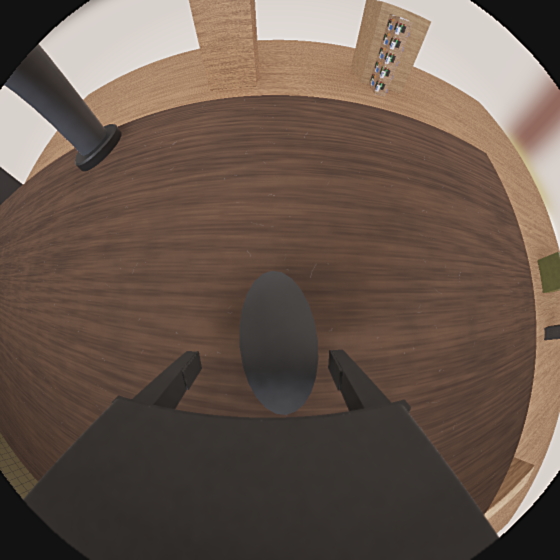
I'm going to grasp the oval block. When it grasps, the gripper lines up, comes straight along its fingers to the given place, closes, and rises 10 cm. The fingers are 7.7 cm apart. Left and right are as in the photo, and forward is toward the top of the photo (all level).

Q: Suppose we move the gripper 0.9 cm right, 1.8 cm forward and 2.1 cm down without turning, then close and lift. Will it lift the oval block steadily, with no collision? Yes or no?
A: Yes

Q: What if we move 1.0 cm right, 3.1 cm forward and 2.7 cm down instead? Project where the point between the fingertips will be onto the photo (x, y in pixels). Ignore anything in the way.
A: (279, 313)

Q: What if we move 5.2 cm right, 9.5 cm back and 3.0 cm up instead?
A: (352, 507)

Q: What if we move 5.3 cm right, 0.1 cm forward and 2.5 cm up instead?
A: (368, 364)

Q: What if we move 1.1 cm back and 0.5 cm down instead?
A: (263, 378)
